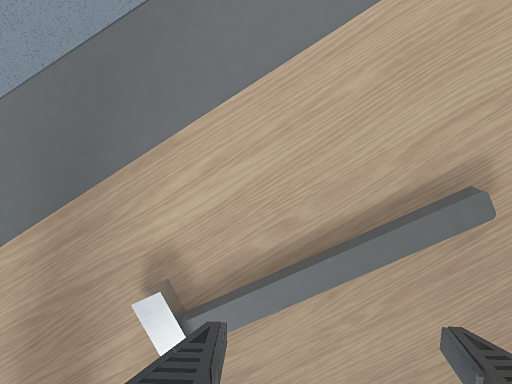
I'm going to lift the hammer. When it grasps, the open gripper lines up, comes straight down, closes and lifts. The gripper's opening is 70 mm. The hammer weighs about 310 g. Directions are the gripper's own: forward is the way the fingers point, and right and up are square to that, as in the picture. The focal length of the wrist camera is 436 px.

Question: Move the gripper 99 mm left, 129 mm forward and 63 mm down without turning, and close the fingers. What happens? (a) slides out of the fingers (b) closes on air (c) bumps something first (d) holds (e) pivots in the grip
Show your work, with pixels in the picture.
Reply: Open fingertips: (97, 315) and (203, 317)
Their height above the table: 28 mm
Way in: clear.
Between the pads: nothing. They close 5 mm short of it.
Answer: b

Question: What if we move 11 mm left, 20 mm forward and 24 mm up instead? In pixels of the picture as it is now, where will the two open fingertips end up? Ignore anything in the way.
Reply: (202, 244) and (394, 247)
